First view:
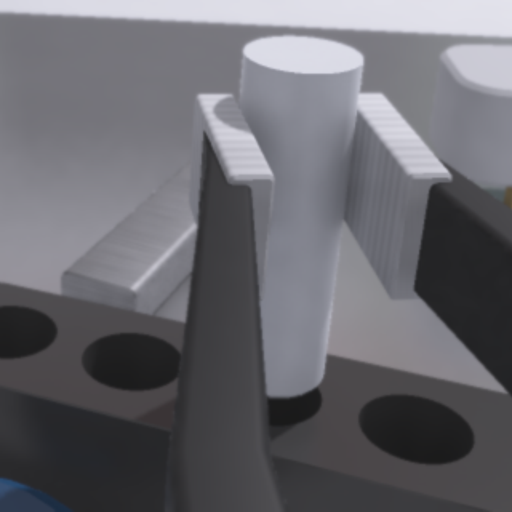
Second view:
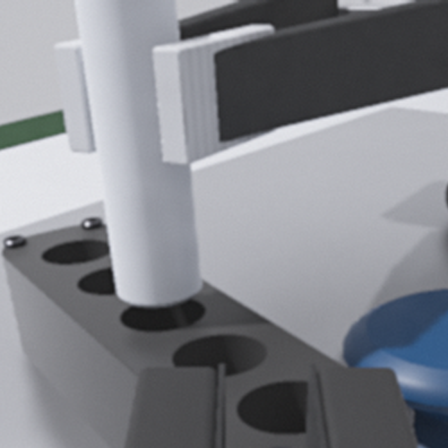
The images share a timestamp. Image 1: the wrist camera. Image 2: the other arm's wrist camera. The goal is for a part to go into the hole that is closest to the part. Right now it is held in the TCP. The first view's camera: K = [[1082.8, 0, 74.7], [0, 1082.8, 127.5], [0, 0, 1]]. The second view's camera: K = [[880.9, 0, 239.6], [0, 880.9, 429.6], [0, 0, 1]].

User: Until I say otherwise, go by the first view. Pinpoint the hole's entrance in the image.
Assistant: [267, 392]
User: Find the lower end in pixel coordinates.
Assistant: [270, 369]
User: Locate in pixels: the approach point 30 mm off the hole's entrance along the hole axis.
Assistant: [281, 242]
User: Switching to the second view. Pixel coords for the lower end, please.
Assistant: [160, 292]
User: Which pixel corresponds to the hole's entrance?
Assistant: [162, 313]
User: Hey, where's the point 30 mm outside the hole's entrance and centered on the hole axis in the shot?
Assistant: [145, 176]
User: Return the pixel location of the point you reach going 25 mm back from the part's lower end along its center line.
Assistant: [146, 175]
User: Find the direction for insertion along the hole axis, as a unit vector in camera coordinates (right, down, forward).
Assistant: [0.07, 0.85, 0.52]
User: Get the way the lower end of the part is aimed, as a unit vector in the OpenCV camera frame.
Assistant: [0.07, 0.86, 0.51]
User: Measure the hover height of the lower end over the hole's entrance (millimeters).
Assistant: 5.0
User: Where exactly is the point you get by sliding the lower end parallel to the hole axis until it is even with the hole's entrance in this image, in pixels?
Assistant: [163, 313]
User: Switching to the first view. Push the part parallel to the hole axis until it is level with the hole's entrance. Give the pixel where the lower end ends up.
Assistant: [267, 393]
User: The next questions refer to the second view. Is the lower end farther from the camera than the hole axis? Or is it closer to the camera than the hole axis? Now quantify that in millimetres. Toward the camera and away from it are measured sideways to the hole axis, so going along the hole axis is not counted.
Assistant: 0.1 mm farther
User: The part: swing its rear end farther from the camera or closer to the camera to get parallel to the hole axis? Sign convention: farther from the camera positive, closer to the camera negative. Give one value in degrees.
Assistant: -1
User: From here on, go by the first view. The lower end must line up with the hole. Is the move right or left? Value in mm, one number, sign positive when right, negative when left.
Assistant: -0.1
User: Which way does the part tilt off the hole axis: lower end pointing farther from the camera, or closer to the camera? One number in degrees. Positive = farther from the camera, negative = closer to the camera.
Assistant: 1
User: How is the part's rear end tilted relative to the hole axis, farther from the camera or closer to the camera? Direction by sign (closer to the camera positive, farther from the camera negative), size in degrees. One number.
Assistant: 1
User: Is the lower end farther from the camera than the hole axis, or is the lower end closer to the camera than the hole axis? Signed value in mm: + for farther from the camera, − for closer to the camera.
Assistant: -0.1
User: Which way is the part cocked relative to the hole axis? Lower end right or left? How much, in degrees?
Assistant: 0°
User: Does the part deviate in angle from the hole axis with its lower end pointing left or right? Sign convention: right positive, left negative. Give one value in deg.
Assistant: 0
